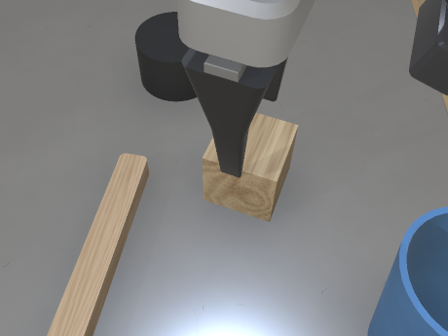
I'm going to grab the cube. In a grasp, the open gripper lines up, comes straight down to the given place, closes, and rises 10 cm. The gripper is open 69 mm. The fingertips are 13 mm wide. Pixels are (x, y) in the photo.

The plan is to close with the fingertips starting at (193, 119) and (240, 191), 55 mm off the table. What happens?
The fingers miss it, and close on air.
